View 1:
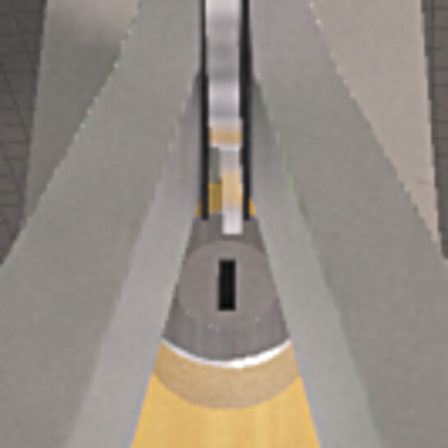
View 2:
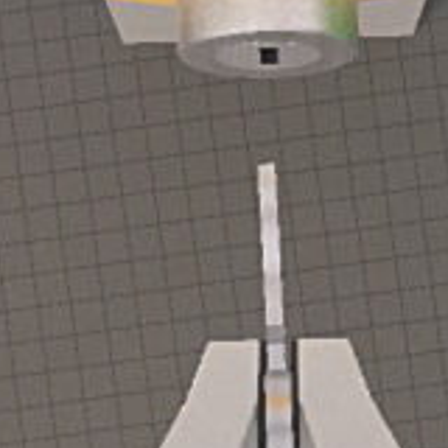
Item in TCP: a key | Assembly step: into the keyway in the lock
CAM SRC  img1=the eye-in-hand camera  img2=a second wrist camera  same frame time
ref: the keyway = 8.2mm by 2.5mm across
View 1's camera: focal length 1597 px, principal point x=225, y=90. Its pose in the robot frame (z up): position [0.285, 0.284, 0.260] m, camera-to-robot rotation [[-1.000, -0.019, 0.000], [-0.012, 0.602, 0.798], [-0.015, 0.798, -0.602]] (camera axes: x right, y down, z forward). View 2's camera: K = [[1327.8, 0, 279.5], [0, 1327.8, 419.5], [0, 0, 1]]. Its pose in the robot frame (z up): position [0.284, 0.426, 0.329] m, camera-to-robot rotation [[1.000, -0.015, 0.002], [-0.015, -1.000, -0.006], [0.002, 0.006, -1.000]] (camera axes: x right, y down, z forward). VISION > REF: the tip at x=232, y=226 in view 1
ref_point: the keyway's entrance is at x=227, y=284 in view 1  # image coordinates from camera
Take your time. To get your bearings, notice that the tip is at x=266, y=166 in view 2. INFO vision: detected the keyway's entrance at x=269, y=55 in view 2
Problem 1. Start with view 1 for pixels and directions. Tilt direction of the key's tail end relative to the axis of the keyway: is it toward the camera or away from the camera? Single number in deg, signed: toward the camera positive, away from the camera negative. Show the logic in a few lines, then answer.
Tip at x=232, y=226
30 mm back along its center line: x=227, y=81
If it were straight, that would be at x=233, y=86
The difference has a component of 5.0 px away from the camera
At about 6.96 px/mm, that's 5.0 / 6.96 = 0.7 mm
Its tail end leans asin(0.7 / 30) = 1° that way, so its tip points toward the camera
Answer: -1
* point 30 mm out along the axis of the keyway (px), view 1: x=227, y=160
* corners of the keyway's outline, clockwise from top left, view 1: x=218, y=258, x=236, y=258, x=235, y=311, x=217, y=310
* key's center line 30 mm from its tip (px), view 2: x=278, y=388
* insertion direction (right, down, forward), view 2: [-0.03, -1.00, -0.01]
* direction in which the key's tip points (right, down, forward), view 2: [-0.05, -1.00, -0.03]
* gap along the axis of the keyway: 14.8 mm
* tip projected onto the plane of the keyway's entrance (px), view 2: x=263, y=56
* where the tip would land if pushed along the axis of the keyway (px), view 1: x=232, y=284
